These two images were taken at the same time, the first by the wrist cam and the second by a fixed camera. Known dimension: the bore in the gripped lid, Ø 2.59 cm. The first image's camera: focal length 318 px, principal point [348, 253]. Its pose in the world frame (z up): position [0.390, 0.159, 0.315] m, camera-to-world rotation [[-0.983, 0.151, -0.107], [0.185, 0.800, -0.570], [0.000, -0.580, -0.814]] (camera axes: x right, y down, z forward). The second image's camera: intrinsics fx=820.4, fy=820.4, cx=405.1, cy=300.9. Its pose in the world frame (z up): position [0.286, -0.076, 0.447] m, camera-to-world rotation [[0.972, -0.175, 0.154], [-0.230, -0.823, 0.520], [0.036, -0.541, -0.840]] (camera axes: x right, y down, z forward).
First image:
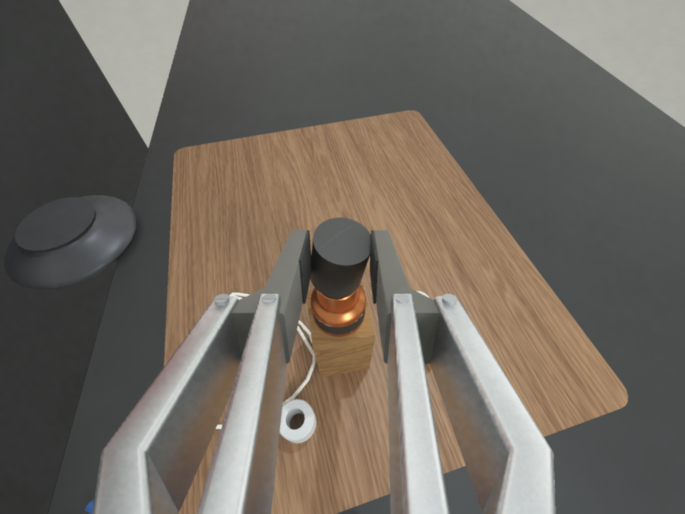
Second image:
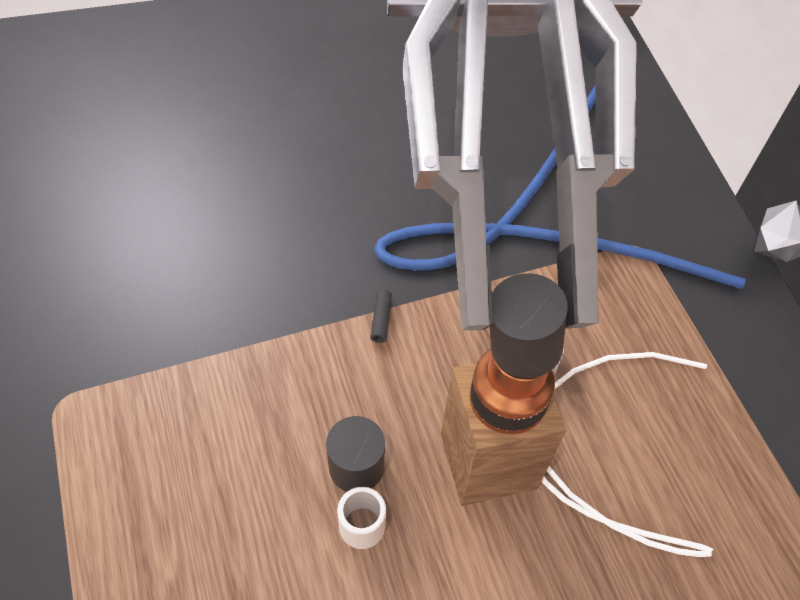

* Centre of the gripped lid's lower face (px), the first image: [335, 274]
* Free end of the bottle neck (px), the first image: [337, 280]
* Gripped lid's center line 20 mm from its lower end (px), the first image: [340, 253]
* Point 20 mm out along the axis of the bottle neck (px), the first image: [336, 260]
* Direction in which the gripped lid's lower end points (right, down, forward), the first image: [-0.15, 0.58, 0.80]
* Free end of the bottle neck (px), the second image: [522, 353]
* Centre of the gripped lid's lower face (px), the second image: [526, 346]
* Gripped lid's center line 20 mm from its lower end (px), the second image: [527, 320]
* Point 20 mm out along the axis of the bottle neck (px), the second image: [530, 328]
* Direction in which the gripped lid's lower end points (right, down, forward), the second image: [0.11, 0.52, 0.85]
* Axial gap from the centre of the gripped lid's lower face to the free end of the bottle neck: 6 mm
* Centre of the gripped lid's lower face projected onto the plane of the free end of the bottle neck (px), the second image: [524, 353]
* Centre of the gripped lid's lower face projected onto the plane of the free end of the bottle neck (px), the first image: [336, 280]
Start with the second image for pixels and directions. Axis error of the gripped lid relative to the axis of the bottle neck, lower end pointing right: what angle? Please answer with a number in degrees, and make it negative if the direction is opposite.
+8
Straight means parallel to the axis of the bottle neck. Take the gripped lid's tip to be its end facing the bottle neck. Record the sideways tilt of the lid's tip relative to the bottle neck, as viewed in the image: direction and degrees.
Right, 8°
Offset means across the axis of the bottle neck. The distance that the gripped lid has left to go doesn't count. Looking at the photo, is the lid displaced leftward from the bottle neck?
No
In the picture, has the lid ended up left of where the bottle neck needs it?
No
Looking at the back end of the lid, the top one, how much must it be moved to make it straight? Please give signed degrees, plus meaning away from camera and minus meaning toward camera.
+4°
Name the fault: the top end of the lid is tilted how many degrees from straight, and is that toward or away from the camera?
4 degrees toward the camera
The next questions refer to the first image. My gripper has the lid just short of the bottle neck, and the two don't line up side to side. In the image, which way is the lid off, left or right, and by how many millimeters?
Left, 1 mm
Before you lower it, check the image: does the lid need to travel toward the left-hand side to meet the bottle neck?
No
